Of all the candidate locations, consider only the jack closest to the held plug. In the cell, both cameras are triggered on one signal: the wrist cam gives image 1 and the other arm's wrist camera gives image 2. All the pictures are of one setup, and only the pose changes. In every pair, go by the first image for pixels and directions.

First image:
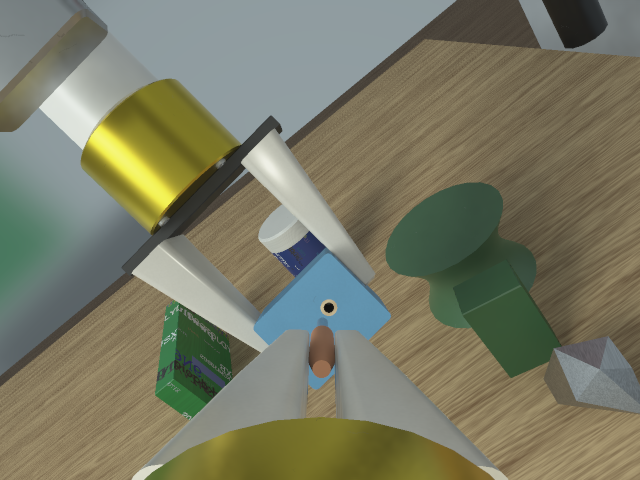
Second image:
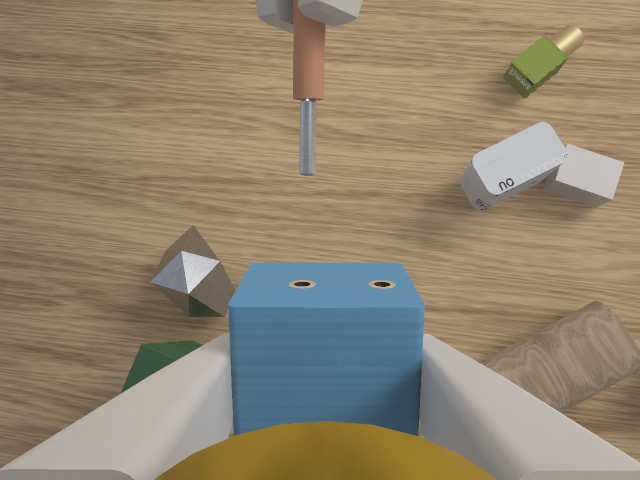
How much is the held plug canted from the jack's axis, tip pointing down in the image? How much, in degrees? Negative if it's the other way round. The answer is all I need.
-1
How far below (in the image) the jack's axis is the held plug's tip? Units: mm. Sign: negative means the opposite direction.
-0.3
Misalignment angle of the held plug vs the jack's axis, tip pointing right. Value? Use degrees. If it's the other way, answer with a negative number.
0
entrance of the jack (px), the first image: [328, 307]

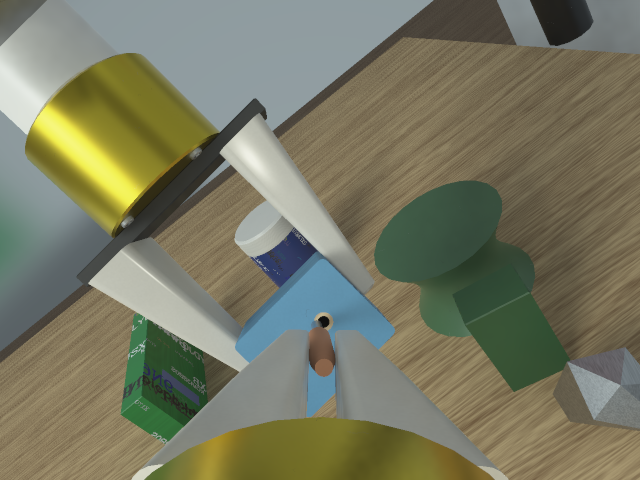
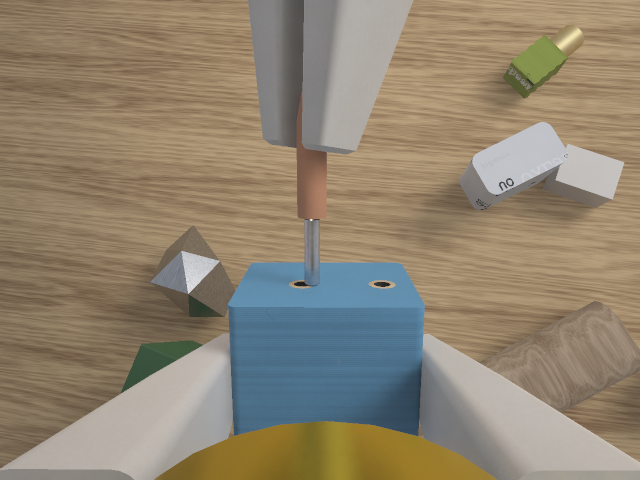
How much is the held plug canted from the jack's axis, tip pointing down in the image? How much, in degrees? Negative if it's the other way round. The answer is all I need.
0
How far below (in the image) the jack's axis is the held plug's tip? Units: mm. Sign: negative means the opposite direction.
+1.2
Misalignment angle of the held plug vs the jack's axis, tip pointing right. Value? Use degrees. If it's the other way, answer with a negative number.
0
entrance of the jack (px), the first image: [323, 321]
